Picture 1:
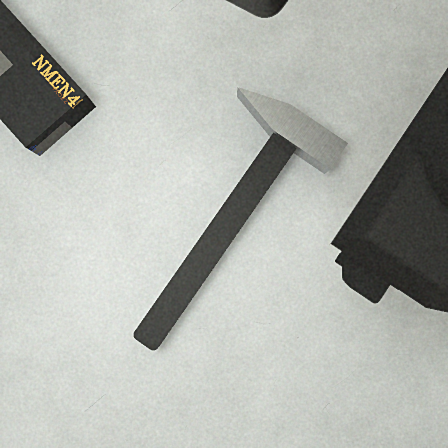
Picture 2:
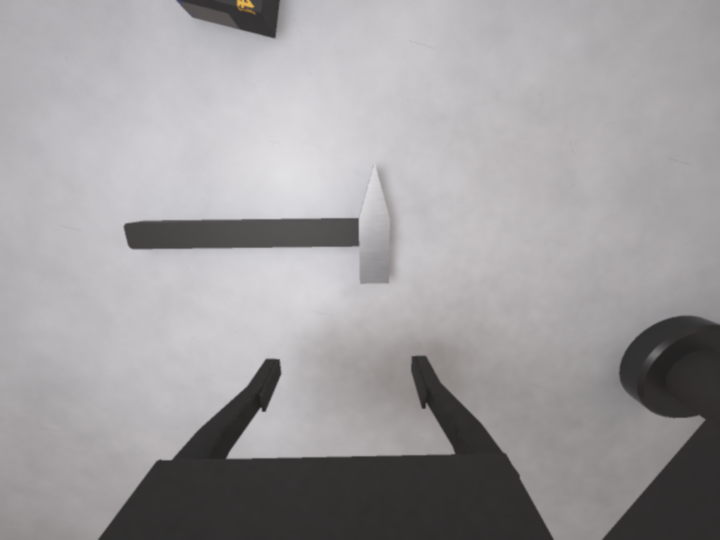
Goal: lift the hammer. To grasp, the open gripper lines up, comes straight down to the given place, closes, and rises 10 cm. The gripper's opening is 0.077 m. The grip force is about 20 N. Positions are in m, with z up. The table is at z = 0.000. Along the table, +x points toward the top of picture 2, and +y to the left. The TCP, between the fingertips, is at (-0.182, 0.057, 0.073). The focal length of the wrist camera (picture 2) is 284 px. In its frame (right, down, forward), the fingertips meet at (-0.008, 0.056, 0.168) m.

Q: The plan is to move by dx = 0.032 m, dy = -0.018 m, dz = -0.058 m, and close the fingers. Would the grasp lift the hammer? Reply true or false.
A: true

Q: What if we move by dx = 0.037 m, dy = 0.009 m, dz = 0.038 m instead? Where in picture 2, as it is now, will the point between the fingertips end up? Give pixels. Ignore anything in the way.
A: (320, 341)

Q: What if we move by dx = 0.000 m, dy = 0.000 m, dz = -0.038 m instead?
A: (348, 333)

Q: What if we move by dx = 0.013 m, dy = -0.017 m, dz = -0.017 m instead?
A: (374, 331)

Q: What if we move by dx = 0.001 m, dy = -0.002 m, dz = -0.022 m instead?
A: (350, 343)

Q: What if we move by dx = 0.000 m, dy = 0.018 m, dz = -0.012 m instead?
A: (318, 353)

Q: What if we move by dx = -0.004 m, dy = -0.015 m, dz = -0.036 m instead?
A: (368, 340)

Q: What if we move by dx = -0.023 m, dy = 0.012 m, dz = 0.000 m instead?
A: (327, 398)

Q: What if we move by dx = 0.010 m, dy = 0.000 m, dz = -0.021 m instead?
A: (347, 331)
